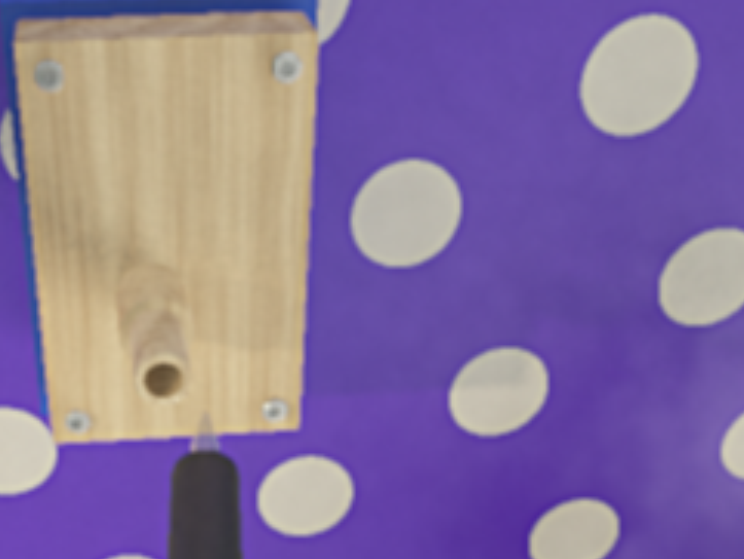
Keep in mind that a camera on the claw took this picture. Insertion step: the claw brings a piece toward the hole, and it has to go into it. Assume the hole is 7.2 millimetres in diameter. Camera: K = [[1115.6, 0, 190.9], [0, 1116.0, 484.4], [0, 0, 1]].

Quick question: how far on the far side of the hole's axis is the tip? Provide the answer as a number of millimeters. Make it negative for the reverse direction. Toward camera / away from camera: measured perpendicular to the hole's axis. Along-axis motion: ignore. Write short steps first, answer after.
Tip at (205, 414), hole at (163, 380)
Gap along the axis ≈ 7.6 mm
Pushed straight in, it lands at (200, 391)
Its miss has a component of 17.0 px further from the camera
Scale that way ≈ 5.04 px/mm
Offset = 17.0 / 5.04 = 3.4 mm
=> 3.4
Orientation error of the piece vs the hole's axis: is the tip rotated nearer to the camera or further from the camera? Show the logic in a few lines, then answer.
If it were straight, the piece would be seen about 31° from end-on
It's seen about 33° from end-on
Its rear end leans 33 - 31 = 2° further from the camera, so its tip points nearer to the camera
=> Nearer
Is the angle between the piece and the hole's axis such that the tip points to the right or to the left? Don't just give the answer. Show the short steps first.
Tip at (205, 414)
30 mm back along its center line: (204, 527)
If it were straight, that would be at (225, 519)
The difference has a component of 22.0 px to the left
At about 6.84 px/mm, that's 22.0 / 6.84 = 3.2 mm
Its rear end leans asin(3.2 / 30) = 6° that way, so its tip points to the right
=> Right
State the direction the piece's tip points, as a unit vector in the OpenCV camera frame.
[0.01, -0.60, 0.80]
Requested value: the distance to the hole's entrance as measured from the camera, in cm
19.3 cm
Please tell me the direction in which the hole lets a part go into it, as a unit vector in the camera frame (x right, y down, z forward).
[-0.09, -0.56, 0.82]
